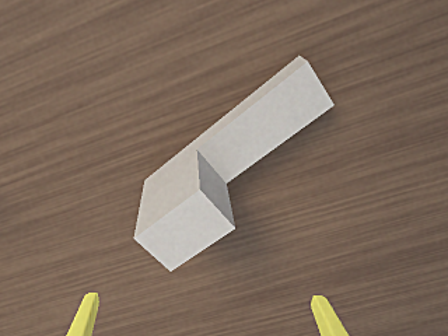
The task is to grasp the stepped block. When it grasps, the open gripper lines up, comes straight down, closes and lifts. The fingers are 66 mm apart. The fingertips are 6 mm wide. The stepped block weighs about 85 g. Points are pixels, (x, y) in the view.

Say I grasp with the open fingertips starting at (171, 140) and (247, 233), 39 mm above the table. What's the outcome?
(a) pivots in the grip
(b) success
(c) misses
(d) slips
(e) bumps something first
b
